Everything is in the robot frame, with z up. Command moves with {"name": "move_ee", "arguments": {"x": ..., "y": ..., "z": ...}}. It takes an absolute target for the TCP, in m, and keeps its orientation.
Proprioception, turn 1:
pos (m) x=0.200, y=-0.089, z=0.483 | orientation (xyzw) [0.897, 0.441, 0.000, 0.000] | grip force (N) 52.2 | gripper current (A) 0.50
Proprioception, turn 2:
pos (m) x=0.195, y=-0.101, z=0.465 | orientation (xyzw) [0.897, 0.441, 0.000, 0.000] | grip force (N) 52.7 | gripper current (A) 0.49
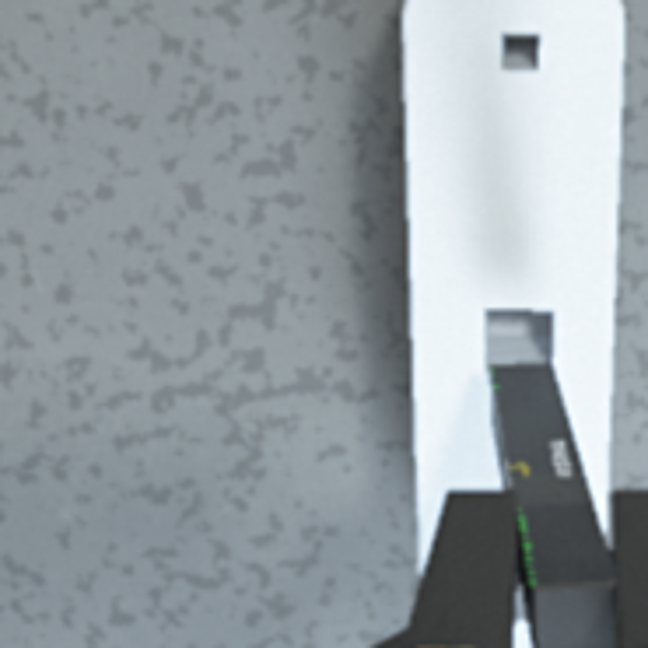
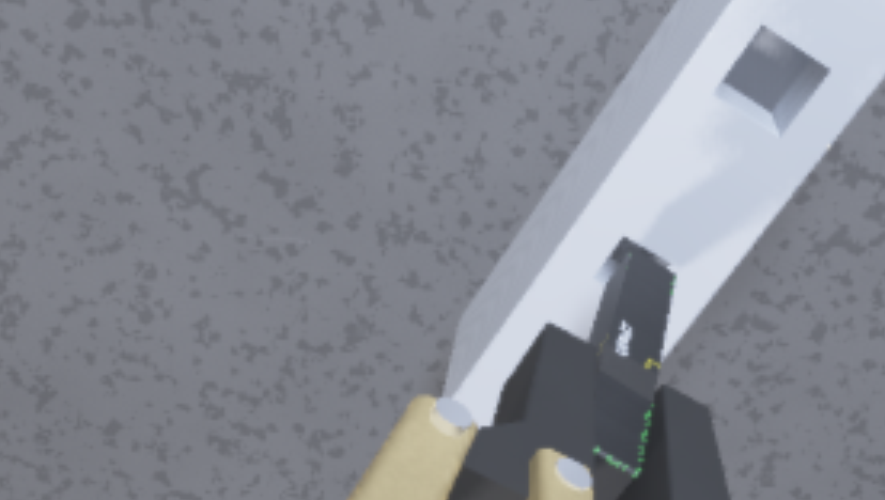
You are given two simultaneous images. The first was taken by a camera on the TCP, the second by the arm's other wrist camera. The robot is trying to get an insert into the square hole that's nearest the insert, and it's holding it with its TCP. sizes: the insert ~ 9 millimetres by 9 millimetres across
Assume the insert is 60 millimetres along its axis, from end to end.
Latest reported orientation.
[0.897, 0.441, 0.000, 0.000]
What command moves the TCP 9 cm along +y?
{"name": "move_ee", "arguments": {"x": 0.195, "y": -0.011, "z": 0.465}}
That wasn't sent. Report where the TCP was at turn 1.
x=0.200, y=-0.089, z=0.483
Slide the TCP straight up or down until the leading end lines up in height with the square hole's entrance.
{"name": "move_ee", "arguments": {"x": 0.195, "y": -0.101, "z": 0.456}}
